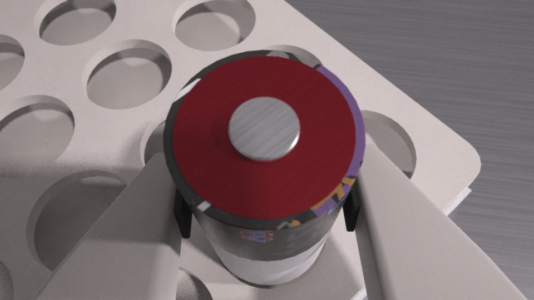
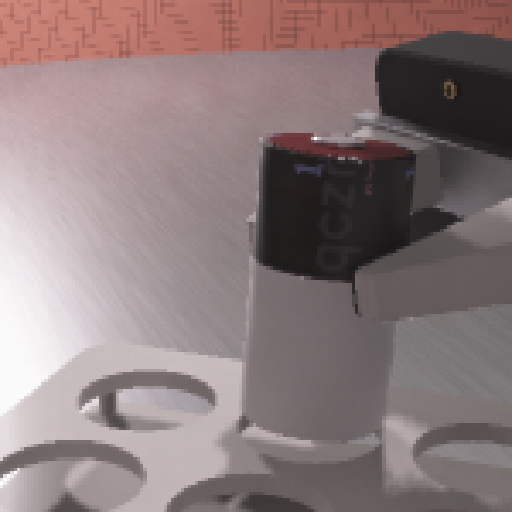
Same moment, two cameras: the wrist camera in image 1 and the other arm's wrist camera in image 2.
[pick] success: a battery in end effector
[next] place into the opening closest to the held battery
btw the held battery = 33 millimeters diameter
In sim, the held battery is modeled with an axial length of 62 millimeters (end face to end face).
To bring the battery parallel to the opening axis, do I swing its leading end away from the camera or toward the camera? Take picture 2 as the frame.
Away
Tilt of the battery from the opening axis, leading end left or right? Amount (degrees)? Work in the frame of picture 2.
3.5 degrees left
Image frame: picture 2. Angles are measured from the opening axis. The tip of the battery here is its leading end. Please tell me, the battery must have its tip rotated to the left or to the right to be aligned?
To the right.
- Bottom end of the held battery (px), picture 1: [268, 226]
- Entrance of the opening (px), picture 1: [269, 230]
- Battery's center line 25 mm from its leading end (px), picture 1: [267, 199]
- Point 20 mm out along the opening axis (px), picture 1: [267, 205]
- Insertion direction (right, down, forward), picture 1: [0.03, 0.49, 0.87]
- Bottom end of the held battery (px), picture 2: [312, 412]
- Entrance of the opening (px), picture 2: [310, 427]
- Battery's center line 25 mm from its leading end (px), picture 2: [323, 307]
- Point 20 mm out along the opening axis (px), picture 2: [314, 346]
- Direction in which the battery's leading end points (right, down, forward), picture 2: [-0.06, 0.93, 0.36]
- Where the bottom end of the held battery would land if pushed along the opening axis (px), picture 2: [311, 427]
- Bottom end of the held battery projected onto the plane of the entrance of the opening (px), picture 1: [268, 231]
